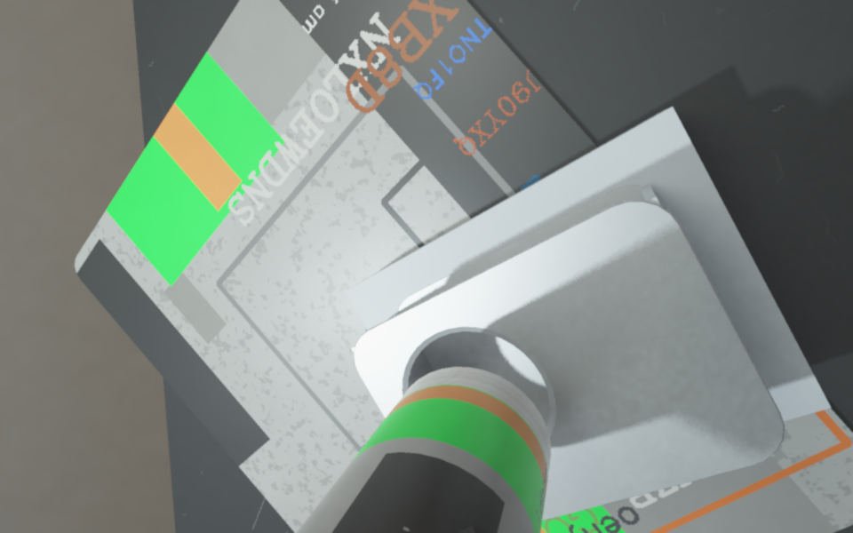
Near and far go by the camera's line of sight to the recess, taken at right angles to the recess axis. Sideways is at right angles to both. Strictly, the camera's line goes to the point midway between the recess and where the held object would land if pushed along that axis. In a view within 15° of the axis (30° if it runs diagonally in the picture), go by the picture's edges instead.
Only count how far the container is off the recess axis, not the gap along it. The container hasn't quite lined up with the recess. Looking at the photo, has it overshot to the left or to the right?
It has overshot to the right.
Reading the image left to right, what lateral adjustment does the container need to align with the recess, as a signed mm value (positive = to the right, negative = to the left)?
-4 mm
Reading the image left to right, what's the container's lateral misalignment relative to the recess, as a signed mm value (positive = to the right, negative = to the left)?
+4 mm
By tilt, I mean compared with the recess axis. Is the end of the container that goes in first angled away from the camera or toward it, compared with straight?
away
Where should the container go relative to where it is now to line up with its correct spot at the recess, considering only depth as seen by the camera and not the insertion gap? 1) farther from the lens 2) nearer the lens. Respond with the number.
1
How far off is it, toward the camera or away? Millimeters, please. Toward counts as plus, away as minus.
+3 mm
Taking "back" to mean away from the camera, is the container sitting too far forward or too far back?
too far forward
